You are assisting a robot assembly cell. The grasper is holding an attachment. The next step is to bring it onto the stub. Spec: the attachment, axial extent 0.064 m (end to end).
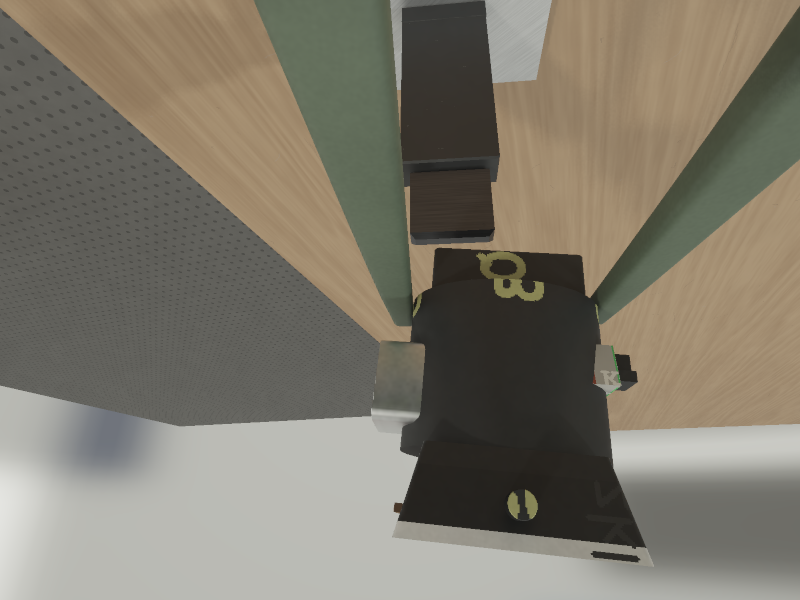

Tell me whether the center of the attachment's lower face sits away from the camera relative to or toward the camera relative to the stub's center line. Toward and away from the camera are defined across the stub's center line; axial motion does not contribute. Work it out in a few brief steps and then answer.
Leading end at (503, 268), stub at (452, 240)
Gap along the axis ≈ 15.3 mm
Pushed straight on, it lands at (498, 218)
Its miss has a component of 18.0 px toward the camera
Scale that way ≈ 1.96 px/mm
Offset = 18.0 / 1.96 = 9.2 mm
Final answer: Toward
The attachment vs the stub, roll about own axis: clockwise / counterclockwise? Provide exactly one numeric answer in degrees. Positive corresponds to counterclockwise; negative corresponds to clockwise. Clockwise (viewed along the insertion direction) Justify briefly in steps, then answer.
Across its leading end, its midline runs from (434, 264) to (573, 272)
Matched to the stub, that would run from (434, 265) to (574, 270)
So it's rolled about 2° clockwise
Final answer: -2
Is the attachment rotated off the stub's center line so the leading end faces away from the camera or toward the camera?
Away
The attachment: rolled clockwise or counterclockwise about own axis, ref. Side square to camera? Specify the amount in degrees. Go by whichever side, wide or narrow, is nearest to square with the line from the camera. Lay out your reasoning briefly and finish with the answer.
Across its leading end, its midline runs from (434, 264) to (573, 272)
Square to the camera, that would run from (434, 269) to (575, 267)
So it's rolled about 8° clockwise
Final answer: Clockwise, 8 degrees
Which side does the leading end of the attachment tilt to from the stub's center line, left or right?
Right
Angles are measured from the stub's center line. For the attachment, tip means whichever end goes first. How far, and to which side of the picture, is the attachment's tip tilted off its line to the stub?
5° to the right
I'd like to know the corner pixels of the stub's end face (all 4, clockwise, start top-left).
(415, 239), (489, 236), (488, 242), (416, 245)
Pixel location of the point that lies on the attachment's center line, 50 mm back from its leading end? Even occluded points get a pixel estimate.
(503, 474)
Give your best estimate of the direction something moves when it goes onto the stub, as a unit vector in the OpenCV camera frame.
[0.01, -0.91, 0.42]
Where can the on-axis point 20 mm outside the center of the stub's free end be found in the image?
(454, 302)
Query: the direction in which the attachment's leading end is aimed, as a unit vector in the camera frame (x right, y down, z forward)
[0.10, -0.89, 0.44]
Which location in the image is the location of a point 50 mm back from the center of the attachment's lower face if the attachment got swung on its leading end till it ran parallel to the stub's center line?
(522, 475)
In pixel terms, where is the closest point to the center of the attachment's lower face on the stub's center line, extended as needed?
(453, 287)
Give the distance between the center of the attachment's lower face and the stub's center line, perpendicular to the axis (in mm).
16.1 mm
